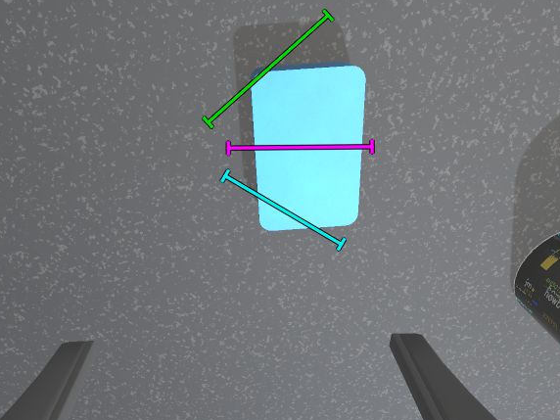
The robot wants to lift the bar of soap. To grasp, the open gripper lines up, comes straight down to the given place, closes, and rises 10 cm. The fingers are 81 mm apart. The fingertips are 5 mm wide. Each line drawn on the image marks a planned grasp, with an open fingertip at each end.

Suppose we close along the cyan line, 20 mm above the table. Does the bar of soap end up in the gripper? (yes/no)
no
